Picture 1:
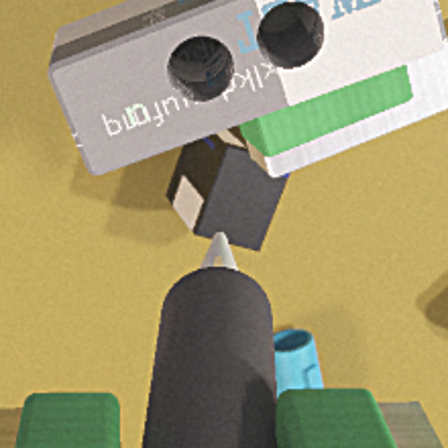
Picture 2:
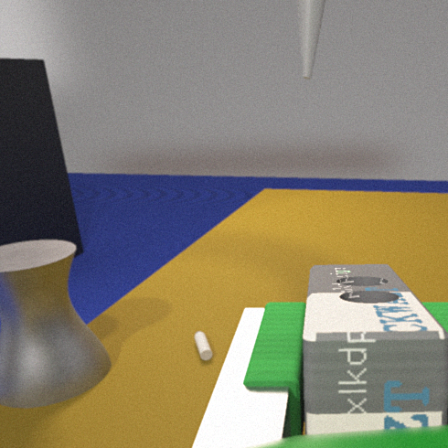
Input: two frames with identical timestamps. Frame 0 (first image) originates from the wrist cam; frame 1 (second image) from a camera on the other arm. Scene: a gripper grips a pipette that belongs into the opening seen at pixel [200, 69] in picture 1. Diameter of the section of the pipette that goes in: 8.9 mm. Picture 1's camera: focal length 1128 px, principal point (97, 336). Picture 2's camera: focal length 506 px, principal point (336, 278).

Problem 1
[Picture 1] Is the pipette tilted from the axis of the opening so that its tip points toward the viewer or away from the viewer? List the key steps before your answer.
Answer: Tip at (219, 237)
50 mm back along its center line: (212, 408)
If it were straight, that would be at (252, 426)
The difference has a component of 23.9 px toward the viewer
At about 7.83 px/mm, that's 23.9 / 7.83 = 3.1 mm
Its tail end leans asin(3.1 / 50) = 4° that way, so its tip points away from the viewer
Answer: away
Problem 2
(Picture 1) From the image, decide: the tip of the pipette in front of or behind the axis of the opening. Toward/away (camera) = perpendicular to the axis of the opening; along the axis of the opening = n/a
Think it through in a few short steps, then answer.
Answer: Picture 1: tip at (219, 237), opening at (200, 69)
Picture 2: tip at (307, 78), opening at (362, 281)
Let g be the gap along the axis, d the offset away from picture 1's camera, and s the offset to the right in picture 1
s ≈ -1.9 mm
In picture 1 it looks 24.1 mm out along the axis: 0.28 g + 0.96 d + 0.02 s = 24.1
In picture 2 it looks 44.4 mm out along the axis: 0.98 g + 0.01 d - 0.19 s = 44.4
Solving: g = 44.8 mm, d = 12.1 mm
Answer: behind
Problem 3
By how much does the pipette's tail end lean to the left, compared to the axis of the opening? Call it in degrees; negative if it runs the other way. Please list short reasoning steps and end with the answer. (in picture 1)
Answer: Tip at (219, 237)
50 mm back along its center line: (212, 408)
If it were straight, that would be at (252, 426)
The difference has a component of 35.8 px to the left
At about 9.38 px/mm, that's 35.8 / 9.38 = 3.8 mm
Its tail end leans asin(3.8 / 50) = 4° that way, so its tip points to the right
Answer: 4
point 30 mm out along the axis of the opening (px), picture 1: (211, 123)
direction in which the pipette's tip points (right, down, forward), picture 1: [0.11, -0.44, 0.89]
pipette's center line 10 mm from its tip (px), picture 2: (309, 30)
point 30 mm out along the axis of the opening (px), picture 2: (362, 145)
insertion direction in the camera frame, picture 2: [0.01, 0.98, 0.18]
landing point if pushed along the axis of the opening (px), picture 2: (310, 278)
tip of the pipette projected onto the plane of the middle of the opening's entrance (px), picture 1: (202, 137)
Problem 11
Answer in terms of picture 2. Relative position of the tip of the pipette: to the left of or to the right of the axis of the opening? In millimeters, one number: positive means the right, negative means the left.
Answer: -12.0
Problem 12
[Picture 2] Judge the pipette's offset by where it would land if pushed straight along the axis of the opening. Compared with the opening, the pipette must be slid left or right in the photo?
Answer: Right
